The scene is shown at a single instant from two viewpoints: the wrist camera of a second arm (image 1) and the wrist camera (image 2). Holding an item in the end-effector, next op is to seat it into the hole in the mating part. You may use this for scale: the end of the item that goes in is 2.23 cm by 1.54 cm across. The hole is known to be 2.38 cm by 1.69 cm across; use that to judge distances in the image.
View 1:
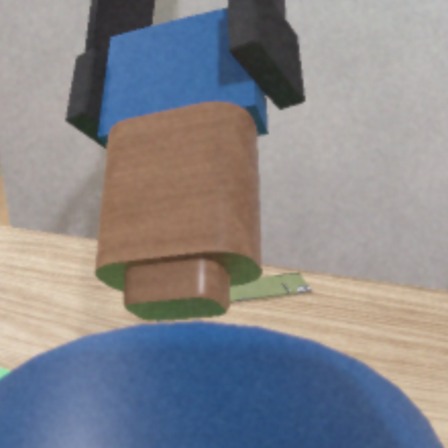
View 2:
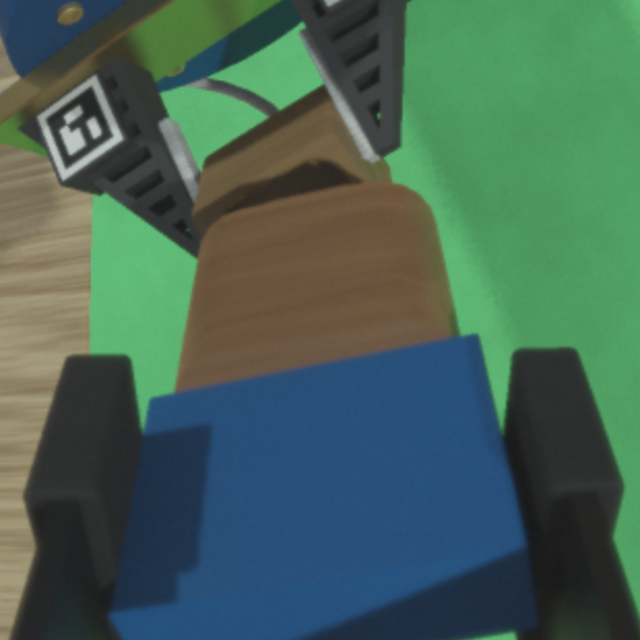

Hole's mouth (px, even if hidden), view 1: (198, 349)
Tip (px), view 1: (176, 310)
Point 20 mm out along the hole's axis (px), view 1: (200, 263)
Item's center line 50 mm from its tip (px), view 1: (182, 121)
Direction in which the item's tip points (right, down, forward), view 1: [-0.03, 0.92, -0.40]
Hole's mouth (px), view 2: (295, 223)
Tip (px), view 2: (319, 231)
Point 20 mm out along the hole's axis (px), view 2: (293, 284)
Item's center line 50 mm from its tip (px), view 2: (322, 427)
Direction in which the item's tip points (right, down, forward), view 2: [-0.03, -0.59, 0.81]
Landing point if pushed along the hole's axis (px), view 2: (319, 207)
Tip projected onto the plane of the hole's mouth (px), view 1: (174, 348)
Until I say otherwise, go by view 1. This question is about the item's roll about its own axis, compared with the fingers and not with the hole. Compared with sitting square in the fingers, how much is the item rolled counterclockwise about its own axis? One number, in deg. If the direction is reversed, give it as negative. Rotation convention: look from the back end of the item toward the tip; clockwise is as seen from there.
13
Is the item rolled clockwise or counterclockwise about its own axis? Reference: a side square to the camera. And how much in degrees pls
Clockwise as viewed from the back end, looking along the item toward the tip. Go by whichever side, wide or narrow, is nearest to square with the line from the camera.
Clockwise, 22 degrees
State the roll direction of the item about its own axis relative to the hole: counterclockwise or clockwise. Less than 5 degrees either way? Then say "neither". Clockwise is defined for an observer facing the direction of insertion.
Clockwise
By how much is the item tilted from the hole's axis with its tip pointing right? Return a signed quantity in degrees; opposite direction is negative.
0
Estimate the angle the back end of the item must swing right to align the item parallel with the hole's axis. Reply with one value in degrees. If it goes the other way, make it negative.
0
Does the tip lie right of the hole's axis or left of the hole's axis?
Left
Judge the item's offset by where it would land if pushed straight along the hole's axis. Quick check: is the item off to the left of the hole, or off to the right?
It's off to the left.
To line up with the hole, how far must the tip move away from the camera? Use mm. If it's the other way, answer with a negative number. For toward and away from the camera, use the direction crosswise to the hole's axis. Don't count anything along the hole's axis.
0.2
